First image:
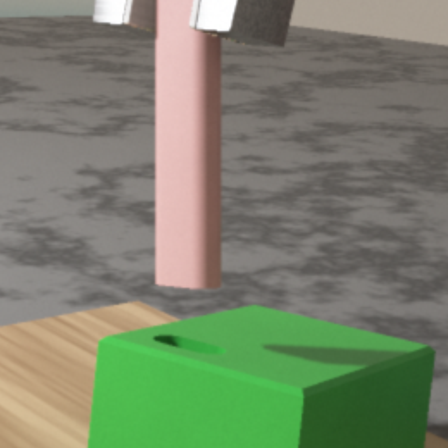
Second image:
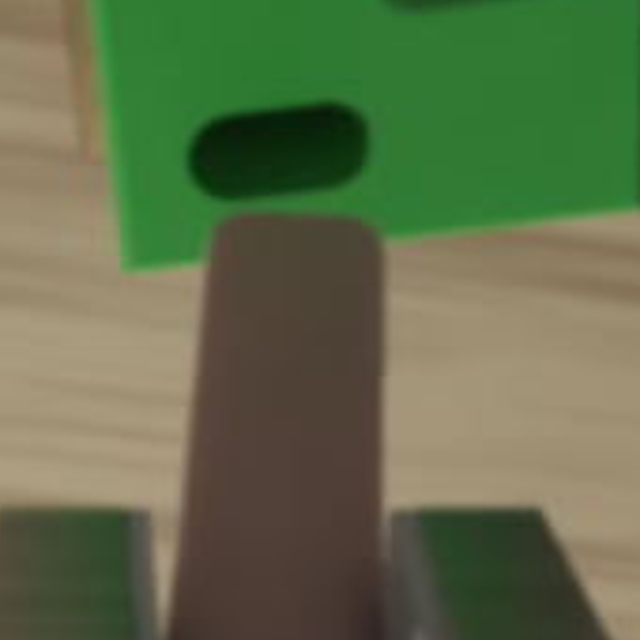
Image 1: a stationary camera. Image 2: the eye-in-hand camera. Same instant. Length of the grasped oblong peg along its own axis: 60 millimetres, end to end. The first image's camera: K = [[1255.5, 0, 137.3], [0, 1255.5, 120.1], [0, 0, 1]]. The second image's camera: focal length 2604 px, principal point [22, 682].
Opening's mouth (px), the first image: [189, 344]
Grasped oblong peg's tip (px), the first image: [188, 285]
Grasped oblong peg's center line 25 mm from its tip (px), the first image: [188, 144]
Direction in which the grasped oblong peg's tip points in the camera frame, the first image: [0.00, 1.00, -0.01]
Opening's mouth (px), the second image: [279, 152]
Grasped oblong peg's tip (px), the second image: [295, 250]
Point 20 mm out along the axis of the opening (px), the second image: [305, 283]
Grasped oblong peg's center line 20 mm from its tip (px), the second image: [287, 399]
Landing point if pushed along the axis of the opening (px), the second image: [281, 180]
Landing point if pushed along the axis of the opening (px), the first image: [181, 346]
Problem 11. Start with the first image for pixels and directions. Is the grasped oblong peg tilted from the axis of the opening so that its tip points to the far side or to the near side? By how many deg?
Near side, 4°
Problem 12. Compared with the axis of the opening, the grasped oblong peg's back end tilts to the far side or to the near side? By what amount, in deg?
Far side, 4°
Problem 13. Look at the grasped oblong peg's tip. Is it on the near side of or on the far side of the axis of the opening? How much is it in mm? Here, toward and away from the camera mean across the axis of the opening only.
Near side, 2.0 mm
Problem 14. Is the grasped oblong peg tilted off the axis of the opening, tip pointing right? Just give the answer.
Yes
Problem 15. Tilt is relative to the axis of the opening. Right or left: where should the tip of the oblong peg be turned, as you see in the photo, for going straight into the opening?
left
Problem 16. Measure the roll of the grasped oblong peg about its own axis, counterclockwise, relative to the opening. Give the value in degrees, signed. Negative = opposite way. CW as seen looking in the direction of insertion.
-8
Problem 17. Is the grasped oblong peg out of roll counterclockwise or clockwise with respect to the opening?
Clockwise
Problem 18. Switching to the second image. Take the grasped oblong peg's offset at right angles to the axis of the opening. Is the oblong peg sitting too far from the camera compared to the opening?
Yes
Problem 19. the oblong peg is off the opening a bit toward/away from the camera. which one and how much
away, 2.4 mm
